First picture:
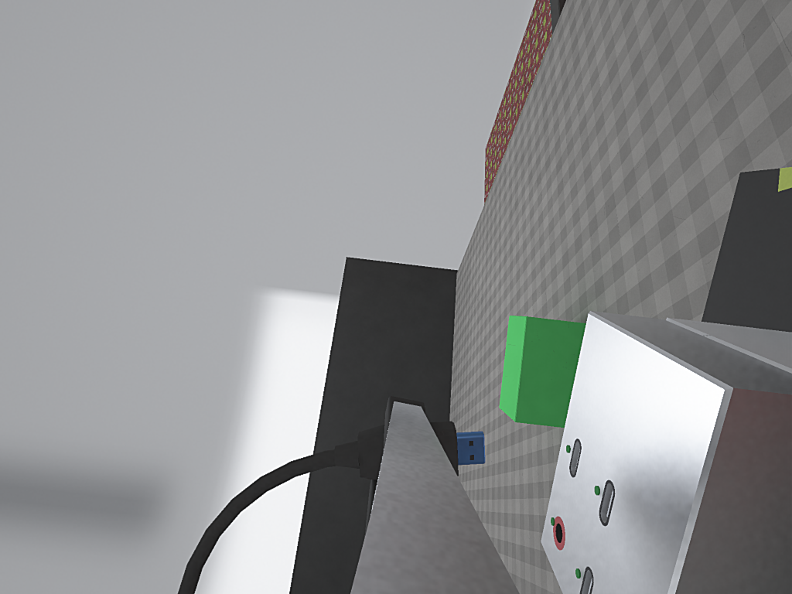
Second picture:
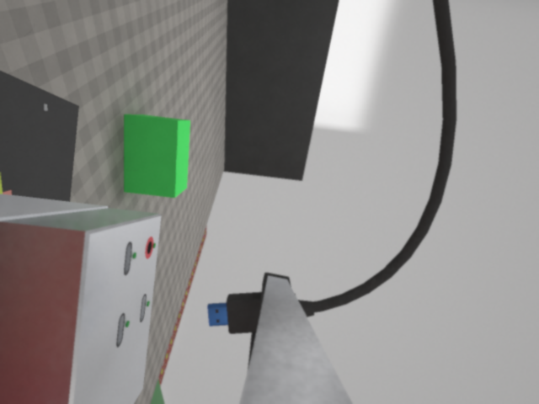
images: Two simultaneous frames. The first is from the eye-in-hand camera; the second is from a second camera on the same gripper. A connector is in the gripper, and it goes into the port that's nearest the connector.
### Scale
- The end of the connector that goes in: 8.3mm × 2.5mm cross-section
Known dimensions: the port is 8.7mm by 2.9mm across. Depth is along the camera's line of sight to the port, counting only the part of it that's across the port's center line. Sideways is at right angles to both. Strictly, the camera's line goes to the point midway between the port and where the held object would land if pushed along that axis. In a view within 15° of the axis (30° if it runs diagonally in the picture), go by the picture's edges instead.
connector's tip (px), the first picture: (484, 447)
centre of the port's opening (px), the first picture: (575, 458)
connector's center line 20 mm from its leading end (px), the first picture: (404, 451)
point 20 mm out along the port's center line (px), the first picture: (496, 449)
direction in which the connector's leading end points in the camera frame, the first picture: [1.00, -0.06, -0.01]
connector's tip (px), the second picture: (208, 315)
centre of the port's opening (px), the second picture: (143, 308)
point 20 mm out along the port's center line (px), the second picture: (199, 314)
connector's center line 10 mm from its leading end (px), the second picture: (236, 313)
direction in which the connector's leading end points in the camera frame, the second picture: [-1.00, 0.06, -0.01]
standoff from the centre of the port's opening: 0.0230 m
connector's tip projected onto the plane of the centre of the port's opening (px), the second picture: (143, 307)
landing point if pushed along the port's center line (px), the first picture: (575, 457)
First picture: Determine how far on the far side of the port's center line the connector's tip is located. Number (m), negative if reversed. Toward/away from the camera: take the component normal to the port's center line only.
0.0001
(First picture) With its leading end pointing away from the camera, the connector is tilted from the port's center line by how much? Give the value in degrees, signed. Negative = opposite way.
-5
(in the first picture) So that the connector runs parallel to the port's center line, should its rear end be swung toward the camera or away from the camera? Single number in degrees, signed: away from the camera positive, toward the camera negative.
-5
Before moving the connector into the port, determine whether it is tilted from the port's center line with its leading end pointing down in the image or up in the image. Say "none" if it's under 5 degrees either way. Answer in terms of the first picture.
up
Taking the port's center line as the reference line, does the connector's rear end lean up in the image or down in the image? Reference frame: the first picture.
down
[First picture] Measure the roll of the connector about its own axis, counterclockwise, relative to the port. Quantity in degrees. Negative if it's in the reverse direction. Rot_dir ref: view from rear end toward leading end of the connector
5
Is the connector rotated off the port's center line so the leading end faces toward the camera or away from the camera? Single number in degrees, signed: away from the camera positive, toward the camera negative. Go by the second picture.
4
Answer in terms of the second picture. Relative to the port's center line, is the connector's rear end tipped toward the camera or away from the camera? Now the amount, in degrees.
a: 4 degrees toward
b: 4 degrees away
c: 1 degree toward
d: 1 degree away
a
